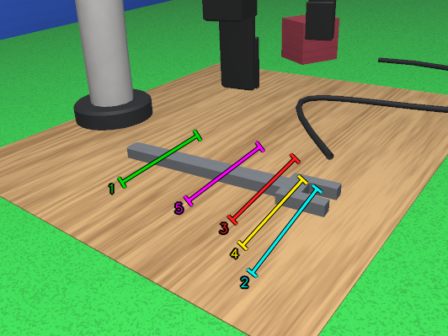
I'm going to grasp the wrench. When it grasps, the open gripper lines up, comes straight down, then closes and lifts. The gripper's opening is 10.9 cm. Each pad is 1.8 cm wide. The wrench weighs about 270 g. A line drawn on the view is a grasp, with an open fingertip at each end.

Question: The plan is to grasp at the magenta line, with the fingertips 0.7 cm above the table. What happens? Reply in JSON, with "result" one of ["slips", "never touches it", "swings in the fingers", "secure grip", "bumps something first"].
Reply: {"result": "secure grip"}
